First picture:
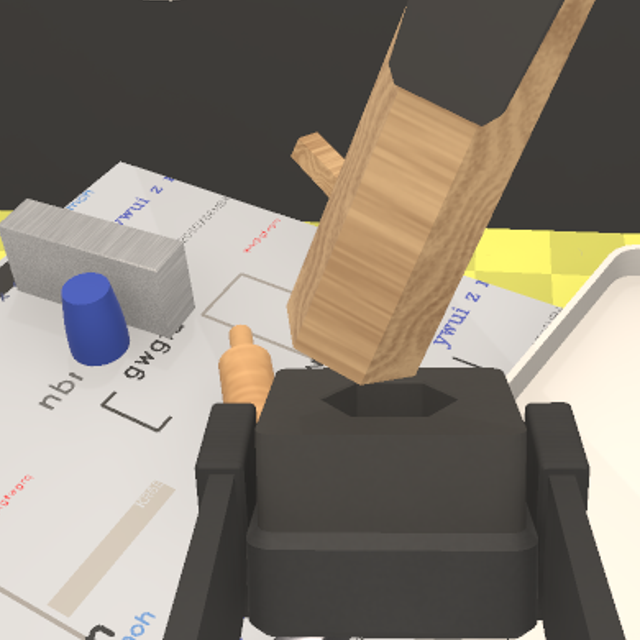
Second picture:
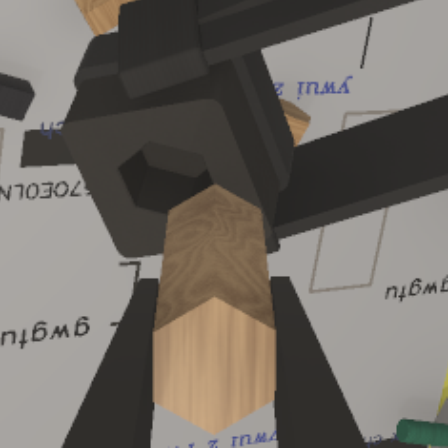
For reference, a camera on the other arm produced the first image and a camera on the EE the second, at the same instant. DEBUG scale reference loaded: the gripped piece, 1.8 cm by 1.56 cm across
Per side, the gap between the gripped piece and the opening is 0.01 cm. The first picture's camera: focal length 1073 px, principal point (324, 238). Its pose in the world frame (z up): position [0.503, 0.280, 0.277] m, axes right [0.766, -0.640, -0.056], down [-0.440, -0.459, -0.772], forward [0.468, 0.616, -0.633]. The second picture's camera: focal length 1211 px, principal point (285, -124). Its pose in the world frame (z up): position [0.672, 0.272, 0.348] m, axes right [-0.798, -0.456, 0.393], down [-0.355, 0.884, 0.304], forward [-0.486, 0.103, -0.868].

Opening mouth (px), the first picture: (389, 397)
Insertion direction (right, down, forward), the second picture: [0.12, -0.47, 0.88]
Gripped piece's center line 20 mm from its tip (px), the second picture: (214, 280)
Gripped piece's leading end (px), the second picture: (214, 236)
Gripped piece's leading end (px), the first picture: (349, 340)
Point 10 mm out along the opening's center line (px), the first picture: (388, 323)
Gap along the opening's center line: 10.0 mm

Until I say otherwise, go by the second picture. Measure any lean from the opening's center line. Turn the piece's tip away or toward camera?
toward

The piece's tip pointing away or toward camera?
away
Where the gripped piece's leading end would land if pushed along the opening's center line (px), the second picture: (224, 195)

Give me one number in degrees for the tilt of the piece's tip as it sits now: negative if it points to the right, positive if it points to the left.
+3°

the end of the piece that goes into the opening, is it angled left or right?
left

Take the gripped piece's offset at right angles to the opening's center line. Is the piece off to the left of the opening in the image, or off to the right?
It's off to the right.
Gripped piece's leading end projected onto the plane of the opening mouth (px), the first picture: (351, 419)
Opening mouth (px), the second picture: (167, 182)
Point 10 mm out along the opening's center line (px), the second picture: (155, 223)
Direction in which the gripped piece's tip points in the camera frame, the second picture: [-0.06, -0.04, 1.00]

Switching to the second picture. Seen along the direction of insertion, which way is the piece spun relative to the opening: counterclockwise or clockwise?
It's spun clockwise.

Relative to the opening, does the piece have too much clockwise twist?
Yes.
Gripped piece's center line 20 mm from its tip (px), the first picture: (411, 200)

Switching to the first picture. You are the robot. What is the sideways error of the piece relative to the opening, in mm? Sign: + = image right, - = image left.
-4.9 mm
